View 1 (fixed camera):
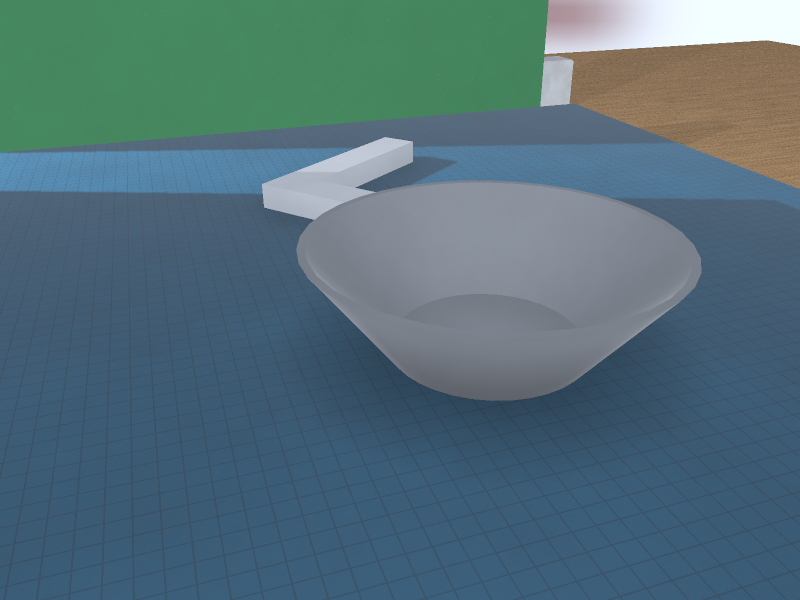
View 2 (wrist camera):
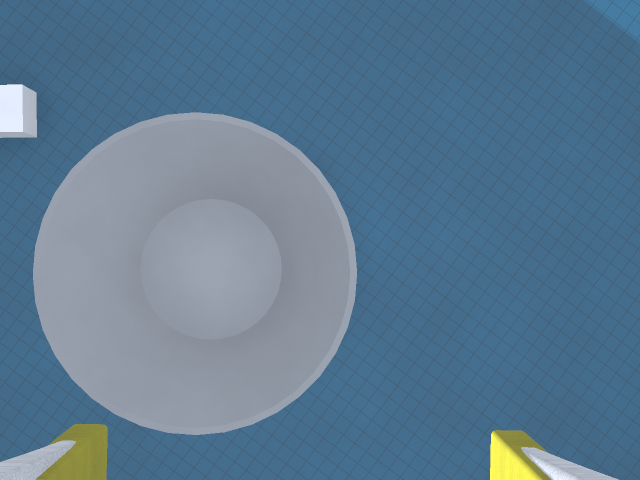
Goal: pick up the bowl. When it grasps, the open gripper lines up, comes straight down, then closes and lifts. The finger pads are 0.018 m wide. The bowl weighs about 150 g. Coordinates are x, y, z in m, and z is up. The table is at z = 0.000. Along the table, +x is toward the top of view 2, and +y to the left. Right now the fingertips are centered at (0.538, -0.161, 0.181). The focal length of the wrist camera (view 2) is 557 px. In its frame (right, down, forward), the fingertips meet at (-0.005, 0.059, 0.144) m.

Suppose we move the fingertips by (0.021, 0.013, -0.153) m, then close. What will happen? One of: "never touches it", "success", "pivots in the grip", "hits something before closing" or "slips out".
pivots in the grip
